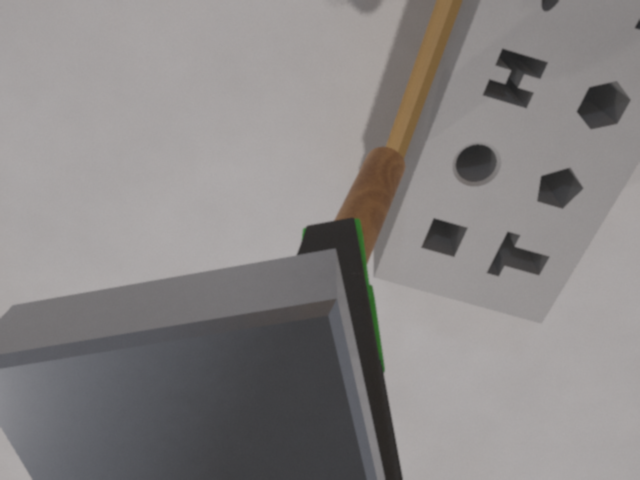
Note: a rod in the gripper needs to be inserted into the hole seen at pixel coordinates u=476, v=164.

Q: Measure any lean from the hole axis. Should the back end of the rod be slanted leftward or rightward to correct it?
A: It should be slanted rightward.
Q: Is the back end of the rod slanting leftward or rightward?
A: It slants leftward.
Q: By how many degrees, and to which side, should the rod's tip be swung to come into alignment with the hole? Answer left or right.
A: 17 degrees, left
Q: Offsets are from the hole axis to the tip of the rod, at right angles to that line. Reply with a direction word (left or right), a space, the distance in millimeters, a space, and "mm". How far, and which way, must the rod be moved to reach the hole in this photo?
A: right 31.8 mm
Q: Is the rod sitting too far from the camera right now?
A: No
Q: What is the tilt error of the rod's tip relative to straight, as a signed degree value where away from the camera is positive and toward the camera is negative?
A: -6°
